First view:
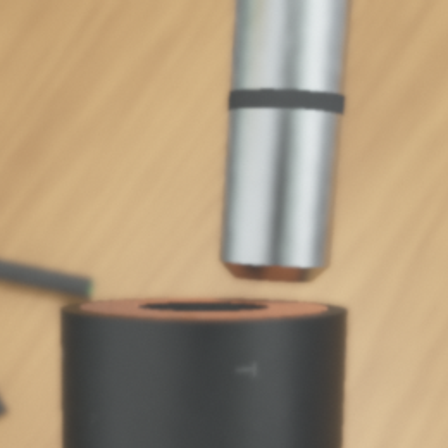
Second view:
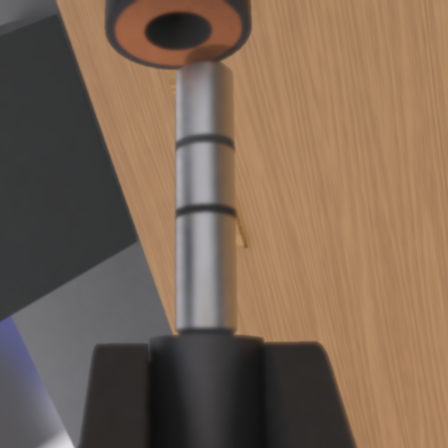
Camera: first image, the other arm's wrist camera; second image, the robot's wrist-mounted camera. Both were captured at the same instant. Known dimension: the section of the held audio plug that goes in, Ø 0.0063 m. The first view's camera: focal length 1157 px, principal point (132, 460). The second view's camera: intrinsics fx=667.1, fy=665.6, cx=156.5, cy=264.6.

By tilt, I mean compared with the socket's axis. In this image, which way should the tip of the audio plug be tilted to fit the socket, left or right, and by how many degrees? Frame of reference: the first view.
Right, 3 degrees

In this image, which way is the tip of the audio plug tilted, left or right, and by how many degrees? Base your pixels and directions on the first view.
Left, 3 degrees

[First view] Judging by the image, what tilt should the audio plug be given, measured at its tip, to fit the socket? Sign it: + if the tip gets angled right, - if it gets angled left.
3°

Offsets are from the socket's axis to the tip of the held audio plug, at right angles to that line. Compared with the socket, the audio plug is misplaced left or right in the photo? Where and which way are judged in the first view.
Right

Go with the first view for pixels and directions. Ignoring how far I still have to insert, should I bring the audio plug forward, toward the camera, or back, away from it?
I should bring it forward.

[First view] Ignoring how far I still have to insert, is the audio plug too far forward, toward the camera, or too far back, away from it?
It's too far back.
